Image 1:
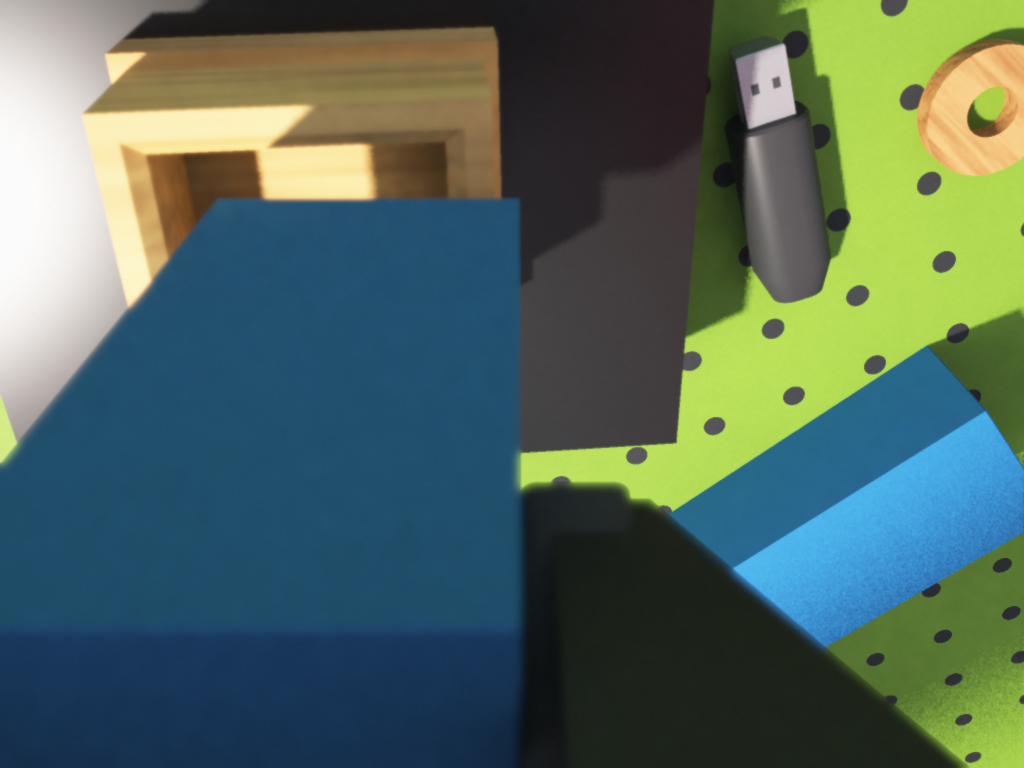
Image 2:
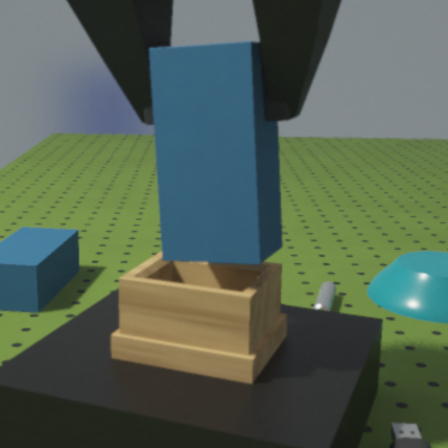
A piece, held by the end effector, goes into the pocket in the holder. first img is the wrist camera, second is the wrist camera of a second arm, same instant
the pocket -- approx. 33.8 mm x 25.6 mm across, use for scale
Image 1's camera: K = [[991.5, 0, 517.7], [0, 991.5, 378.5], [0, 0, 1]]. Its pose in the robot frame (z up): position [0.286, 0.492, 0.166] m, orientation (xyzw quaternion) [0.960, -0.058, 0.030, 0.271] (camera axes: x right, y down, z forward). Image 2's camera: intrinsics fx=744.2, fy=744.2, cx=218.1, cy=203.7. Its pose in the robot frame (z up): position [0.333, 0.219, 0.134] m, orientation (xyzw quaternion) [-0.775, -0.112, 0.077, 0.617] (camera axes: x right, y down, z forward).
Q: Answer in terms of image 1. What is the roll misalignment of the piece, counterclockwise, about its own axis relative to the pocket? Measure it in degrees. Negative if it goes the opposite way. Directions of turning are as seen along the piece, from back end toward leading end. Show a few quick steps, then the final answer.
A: Across its leading end, its midline runs from (234, 300) to (519, 300)
Matched to the pocket, that would run from (234, 302) to (519, 298)
So it's rolled about 1° clockwise
Answer: -1

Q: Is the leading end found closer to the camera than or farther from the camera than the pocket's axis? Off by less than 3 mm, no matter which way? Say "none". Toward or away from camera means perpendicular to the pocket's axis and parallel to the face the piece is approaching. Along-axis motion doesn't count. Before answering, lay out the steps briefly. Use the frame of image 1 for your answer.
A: Image 1: leading end at (376, 300), pocket at (310, 258)
Image 2: leading end at (223, 254), pocket at (203, 270)
Let g be the gap along the axis, d the offset away from image 1's camera, and s the offset to the right in image 1
s ≈ 8.2 mm
In image 1 it looks 3.0 mm out along the axis: 0.42 g + 0.9 d - 0.07 s = 3.0
In image 2 it looks 5.4 mm out along the axis: 0.95 g - 0.26 d - 0.18 s = 5.4
Solving: g = 7.4 mm, d = 0.5 mm
Answer: none

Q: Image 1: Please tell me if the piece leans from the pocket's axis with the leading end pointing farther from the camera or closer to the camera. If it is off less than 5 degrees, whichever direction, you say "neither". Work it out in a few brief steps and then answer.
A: If it were straight, the piece would be seen about 27° from end-on
It's seen about 26° from end-on
Its back end leans 27 - 26 = 1° closer to the camera, so its leading end points farther from the camera
Answer: neither

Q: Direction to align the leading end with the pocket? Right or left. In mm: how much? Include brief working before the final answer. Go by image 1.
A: Leading end at (376, 300), pocket at (310, 258)
Gap along the axis ≈ 7.4 mm
Pushed straight in, it lands at (378, 273)
Its miss has a component of 70.2 px right
Scale that way ≈ 8.53 px/mm
Offset = 70.2 / 8.53 = 8.2 mm
Answer: 8.2 mm left

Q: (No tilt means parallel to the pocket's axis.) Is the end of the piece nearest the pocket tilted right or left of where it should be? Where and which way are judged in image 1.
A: right
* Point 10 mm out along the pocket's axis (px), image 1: (301, 295)
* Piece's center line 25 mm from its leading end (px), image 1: (342, 413)
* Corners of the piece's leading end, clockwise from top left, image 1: (218, 197), (519, 197), (519, 393), (248, 393)
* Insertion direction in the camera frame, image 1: [-0.09, -0.52, 0.85]
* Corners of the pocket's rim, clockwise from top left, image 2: (140, 275), (172, 254), (263, 266), (239, 289)
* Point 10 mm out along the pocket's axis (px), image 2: (204, 241)
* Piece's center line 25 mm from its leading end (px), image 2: (220, 177)
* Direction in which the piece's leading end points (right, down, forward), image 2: [0.05, 0.99, 0.16]
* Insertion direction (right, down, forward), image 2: [-0.02, 0.97, 0.23]
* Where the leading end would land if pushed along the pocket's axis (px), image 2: (223, 275)

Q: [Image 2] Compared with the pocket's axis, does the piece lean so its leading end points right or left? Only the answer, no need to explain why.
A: Right

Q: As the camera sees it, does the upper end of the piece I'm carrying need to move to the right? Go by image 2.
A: Yes

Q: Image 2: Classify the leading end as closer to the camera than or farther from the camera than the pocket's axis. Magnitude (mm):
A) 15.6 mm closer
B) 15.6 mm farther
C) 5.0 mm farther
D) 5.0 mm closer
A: D
